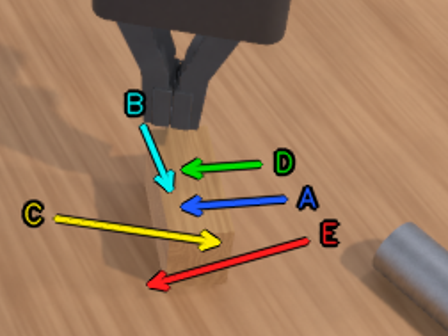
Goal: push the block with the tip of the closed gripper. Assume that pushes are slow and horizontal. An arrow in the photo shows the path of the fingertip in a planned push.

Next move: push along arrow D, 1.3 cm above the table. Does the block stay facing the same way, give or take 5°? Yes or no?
No
